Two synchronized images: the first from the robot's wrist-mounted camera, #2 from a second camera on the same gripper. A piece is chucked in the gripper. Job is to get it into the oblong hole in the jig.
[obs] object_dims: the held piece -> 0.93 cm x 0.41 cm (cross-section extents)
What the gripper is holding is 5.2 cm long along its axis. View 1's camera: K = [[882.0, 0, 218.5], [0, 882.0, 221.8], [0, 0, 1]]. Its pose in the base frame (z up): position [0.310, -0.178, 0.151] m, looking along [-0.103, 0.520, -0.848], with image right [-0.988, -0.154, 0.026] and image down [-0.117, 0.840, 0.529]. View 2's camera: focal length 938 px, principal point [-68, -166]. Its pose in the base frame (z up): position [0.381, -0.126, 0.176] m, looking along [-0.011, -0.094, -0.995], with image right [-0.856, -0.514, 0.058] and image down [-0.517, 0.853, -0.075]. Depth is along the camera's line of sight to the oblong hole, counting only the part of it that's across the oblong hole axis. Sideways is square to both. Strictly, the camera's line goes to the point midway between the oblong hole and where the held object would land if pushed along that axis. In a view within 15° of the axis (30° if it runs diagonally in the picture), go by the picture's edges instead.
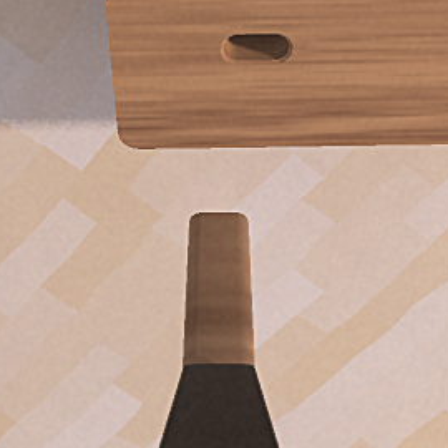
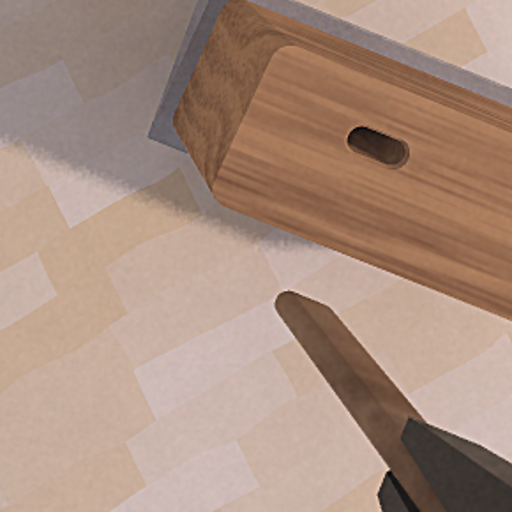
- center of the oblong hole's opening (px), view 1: [256, 49]
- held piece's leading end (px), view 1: [218, 221]
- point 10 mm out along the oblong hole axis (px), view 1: [260, 88]
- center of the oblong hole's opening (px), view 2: [377, 147]
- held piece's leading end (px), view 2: [303, 309]
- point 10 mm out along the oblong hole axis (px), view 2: [408, 177]
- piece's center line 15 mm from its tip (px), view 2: [348, 367]
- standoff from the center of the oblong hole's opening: 10 mm
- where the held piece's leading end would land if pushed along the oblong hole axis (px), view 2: [279, 270]
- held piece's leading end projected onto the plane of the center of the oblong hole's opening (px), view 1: [217, 178]
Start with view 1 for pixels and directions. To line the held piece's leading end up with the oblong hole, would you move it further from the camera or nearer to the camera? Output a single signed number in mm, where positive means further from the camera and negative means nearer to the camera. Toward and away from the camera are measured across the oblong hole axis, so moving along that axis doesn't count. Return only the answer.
-24
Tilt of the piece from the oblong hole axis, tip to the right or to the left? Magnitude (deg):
1 deg right
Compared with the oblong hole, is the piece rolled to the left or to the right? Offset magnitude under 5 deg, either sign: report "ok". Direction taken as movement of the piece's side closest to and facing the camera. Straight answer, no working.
ok
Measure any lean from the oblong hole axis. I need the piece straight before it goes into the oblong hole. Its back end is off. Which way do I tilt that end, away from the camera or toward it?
Away from the camera.
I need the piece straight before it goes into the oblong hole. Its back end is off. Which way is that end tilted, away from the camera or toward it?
Toward the camera.
